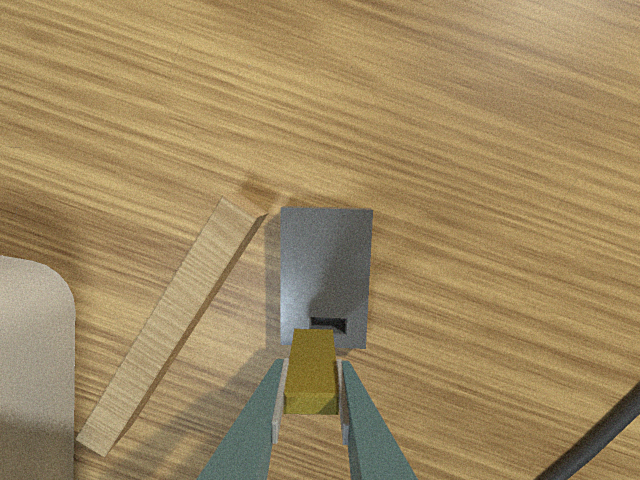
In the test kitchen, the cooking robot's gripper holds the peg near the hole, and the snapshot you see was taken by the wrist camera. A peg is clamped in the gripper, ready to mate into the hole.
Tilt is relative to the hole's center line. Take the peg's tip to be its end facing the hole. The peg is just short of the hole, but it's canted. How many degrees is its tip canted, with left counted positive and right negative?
+4°

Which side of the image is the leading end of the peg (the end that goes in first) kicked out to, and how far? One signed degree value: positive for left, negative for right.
4°

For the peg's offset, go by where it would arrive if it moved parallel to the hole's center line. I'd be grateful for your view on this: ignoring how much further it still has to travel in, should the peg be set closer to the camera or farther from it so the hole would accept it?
farther

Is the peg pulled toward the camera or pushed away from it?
pulled

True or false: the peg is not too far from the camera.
True

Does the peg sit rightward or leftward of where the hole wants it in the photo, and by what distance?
Leftward, 5 mm

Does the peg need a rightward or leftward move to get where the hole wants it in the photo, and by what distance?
Rightward, 5 mm

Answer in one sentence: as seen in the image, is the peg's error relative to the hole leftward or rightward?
Its error is leftward.
